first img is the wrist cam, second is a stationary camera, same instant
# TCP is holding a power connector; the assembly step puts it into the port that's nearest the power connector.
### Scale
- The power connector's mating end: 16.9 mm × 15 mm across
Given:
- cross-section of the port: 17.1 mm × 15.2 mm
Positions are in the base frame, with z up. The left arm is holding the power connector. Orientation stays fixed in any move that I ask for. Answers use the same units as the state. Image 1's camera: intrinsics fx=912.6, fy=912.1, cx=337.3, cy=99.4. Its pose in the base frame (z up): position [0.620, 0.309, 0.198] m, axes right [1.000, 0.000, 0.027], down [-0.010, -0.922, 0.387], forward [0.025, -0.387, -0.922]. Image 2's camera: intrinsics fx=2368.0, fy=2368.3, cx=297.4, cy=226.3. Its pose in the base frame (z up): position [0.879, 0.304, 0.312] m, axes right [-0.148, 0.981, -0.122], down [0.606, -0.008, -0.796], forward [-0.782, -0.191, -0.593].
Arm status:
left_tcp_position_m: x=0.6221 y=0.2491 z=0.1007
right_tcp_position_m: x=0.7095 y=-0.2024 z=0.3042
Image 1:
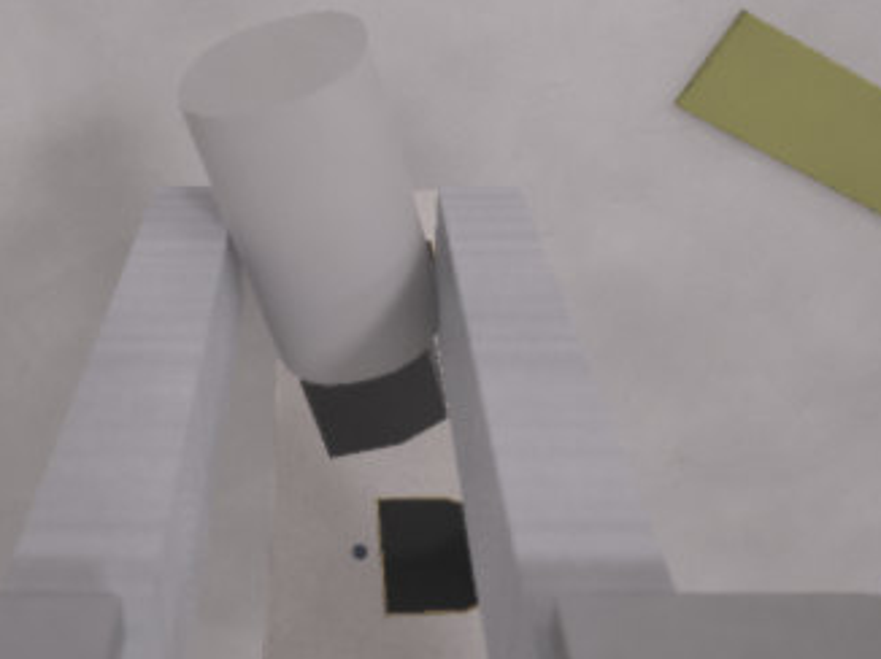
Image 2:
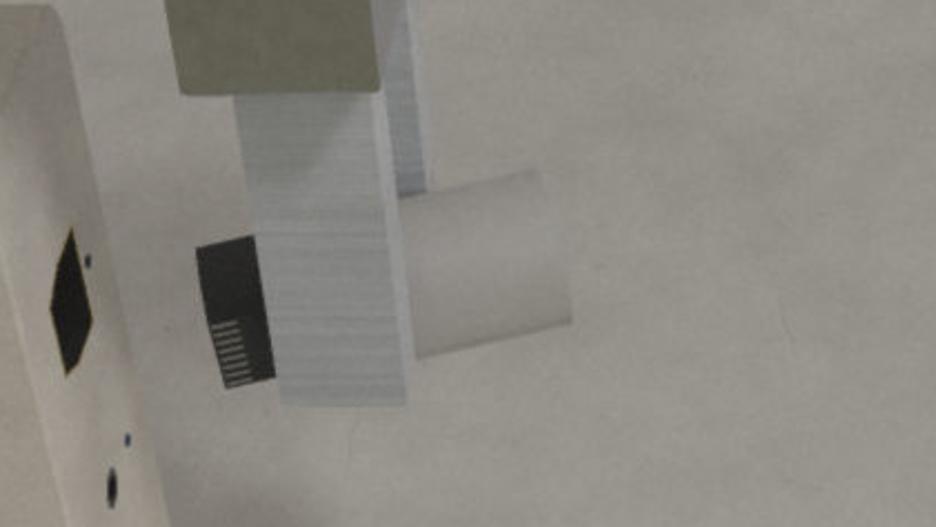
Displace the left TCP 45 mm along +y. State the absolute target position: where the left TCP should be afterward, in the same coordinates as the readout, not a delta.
x=0.6221 y=0.2941 z=0.1007
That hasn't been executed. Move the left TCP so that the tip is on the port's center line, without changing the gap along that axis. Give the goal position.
x=0.6288 y=0.2491 z=0.1094
